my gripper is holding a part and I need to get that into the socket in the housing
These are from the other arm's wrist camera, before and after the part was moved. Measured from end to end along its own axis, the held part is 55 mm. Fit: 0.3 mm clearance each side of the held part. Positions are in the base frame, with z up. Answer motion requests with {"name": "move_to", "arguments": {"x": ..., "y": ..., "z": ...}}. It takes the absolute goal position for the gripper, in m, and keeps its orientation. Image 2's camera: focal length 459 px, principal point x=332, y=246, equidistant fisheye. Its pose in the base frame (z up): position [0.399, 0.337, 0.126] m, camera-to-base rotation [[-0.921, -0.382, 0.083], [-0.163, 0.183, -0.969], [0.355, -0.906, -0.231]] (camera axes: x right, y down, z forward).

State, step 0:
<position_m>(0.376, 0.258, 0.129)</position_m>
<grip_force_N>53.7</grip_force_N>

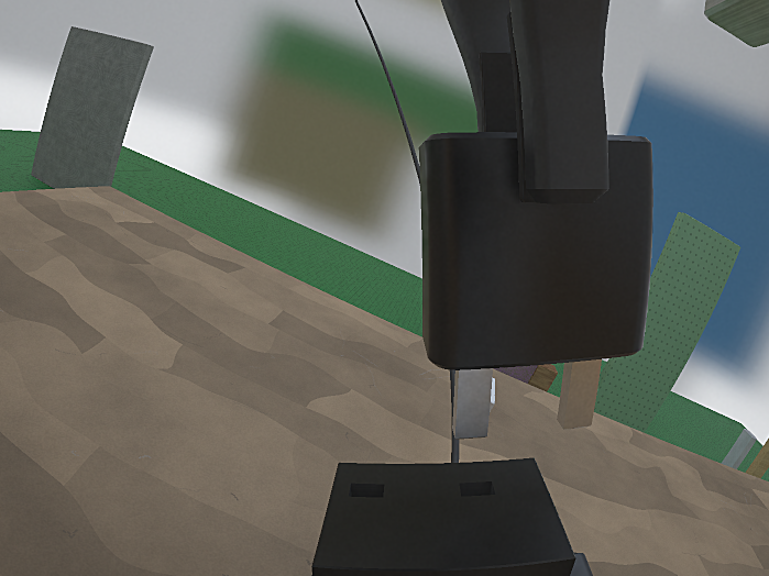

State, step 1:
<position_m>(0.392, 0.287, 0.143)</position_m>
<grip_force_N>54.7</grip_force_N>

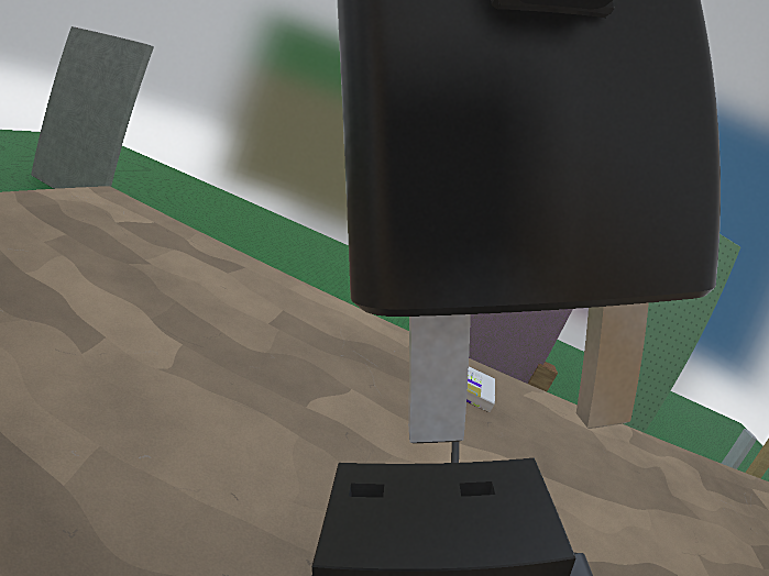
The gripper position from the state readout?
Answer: (0.392, 0.287, 0.143)
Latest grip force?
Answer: 54.7 N
